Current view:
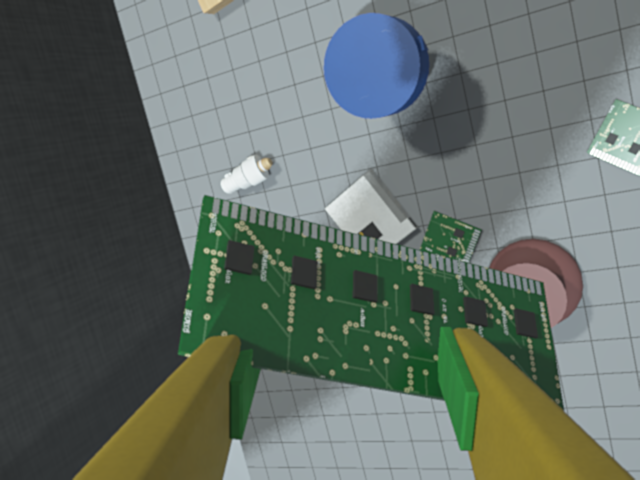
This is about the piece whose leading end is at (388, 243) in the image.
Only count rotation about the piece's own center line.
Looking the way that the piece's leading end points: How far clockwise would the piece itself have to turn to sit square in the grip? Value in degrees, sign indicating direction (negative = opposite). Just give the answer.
-23
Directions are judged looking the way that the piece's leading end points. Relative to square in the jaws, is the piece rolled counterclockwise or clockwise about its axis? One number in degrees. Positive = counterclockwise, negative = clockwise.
-23
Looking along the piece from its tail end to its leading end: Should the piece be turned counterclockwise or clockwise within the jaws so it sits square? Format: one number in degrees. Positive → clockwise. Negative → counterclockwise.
-23
